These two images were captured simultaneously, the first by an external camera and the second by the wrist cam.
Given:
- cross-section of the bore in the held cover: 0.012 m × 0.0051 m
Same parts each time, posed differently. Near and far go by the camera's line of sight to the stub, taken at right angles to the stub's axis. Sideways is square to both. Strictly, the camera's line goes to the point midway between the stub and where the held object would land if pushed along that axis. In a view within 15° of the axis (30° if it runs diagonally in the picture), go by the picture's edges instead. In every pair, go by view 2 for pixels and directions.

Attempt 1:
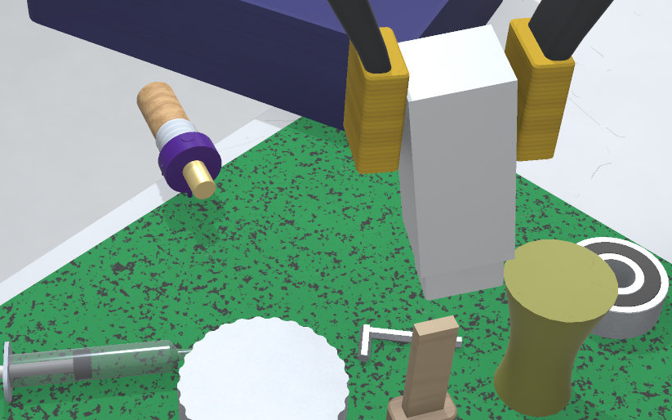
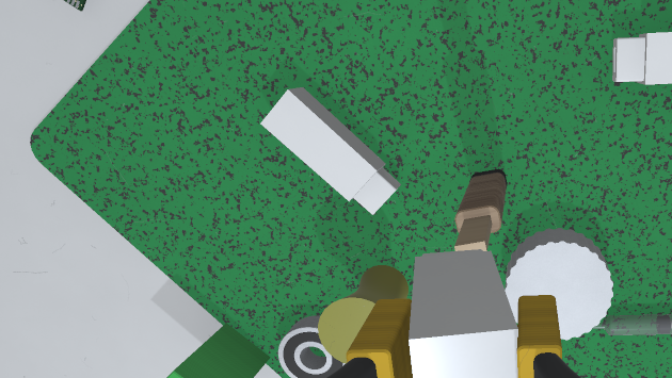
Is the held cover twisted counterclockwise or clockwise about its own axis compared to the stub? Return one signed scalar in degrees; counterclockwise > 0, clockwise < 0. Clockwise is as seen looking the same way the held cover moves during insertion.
-8.5

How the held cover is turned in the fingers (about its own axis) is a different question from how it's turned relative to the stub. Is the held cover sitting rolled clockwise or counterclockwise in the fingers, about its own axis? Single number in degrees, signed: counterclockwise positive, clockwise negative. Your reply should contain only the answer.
0.1

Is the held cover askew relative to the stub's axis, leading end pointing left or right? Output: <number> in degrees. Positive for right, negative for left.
-8.1

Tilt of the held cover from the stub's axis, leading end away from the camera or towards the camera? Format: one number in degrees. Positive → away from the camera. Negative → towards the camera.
4.5

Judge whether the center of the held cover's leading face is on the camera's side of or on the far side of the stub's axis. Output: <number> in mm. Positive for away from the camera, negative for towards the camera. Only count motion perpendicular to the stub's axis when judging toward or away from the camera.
2.1

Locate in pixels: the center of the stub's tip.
(470, 249)

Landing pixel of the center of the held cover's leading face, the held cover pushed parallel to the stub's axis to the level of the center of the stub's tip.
(459, 251)

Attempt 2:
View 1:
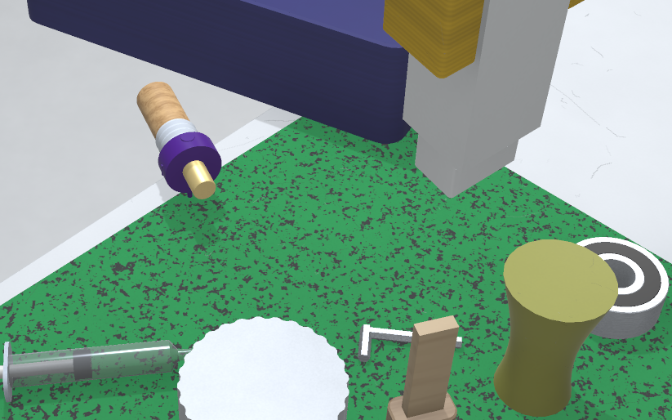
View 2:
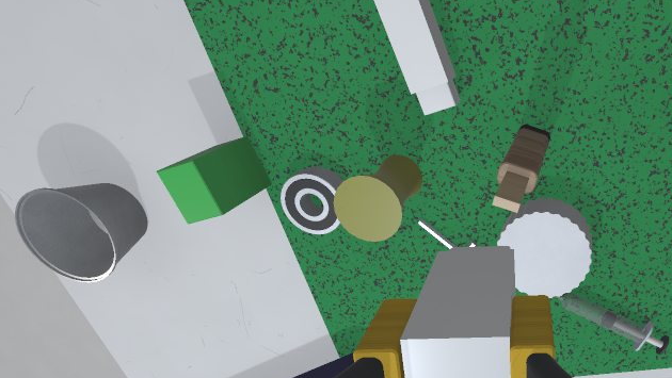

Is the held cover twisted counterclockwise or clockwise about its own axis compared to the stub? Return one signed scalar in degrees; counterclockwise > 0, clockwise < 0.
18.7

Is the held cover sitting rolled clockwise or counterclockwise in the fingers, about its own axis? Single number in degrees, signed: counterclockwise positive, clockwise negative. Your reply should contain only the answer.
0.0

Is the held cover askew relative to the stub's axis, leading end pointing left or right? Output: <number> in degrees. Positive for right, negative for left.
-3.9

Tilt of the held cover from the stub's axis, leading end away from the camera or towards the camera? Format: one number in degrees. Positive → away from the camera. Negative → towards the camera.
8.3

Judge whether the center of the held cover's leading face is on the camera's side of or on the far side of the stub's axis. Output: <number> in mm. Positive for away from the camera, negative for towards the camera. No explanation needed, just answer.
-0.2

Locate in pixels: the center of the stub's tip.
(506, 204)

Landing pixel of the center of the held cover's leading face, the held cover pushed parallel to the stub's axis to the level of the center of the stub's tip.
(506, 204)

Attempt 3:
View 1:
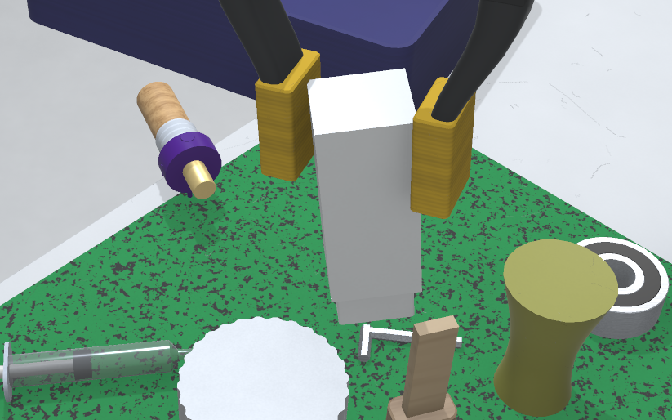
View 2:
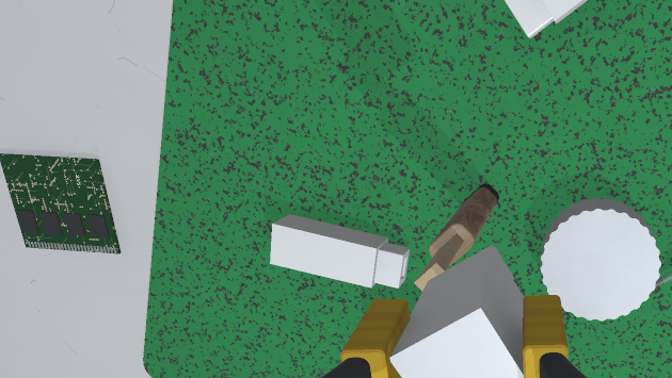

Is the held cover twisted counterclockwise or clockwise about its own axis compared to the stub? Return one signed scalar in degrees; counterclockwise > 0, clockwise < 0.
-12.9

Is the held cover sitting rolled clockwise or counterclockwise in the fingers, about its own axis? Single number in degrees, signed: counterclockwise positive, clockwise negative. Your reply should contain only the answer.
28.1

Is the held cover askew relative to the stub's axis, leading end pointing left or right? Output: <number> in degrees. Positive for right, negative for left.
-2.8

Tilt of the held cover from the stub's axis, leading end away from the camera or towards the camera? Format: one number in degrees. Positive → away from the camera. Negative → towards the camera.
6.4

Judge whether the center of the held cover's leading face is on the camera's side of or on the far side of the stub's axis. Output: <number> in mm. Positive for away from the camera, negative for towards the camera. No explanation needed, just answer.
-9.6

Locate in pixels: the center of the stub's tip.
(429, 277)

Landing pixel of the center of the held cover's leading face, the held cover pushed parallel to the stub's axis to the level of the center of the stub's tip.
(479, 275)

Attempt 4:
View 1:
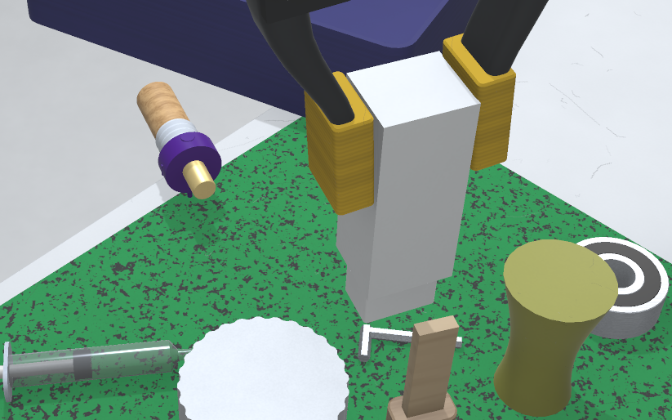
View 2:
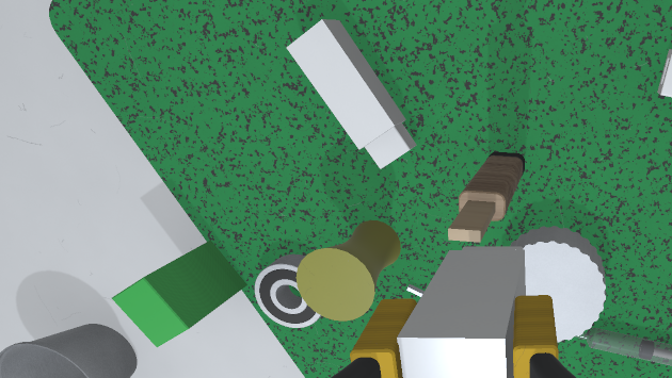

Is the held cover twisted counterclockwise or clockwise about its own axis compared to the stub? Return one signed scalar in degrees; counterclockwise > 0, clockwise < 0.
4.3

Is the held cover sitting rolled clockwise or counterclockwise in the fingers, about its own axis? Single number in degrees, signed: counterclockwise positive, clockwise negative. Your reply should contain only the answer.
-0.1

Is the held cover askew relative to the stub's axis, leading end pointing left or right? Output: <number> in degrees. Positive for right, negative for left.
-0.6

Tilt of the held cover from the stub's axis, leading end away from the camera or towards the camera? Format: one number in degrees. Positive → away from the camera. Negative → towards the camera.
2.1

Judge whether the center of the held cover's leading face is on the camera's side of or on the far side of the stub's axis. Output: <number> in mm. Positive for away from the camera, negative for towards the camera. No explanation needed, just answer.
1.3

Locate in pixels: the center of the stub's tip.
(464, 235)

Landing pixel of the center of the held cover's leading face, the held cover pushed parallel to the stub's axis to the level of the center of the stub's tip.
(497, 255)
